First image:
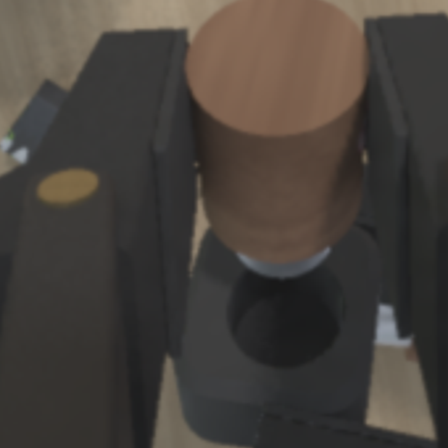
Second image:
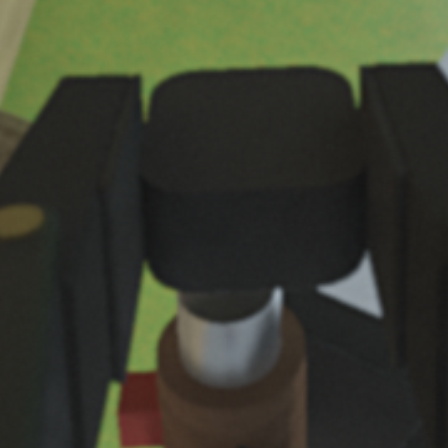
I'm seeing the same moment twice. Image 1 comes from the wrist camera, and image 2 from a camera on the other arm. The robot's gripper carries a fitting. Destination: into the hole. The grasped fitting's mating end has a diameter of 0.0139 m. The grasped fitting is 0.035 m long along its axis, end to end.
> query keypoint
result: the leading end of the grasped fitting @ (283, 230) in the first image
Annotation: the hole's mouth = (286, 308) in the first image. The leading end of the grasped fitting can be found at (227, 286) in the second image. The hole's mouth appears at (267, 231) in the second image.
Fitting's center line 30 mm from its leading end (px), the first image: (279, 88)
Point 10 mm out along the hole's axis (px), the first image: (284, 269)
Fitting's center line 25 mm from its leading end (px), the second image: (234, 426)
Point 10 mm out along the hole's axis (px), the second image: (268, 292)
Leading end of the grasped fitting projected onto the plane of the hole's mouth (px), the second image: (224, 227)
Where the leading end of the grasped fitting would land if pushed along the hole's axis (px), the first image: (285, 269)
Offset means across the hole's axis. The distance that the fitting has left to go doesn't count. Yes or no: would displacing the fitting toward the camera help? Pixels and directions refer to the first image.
Yes
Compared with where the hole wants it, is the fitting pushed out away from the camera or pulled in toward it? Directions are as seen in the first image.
Pushed out
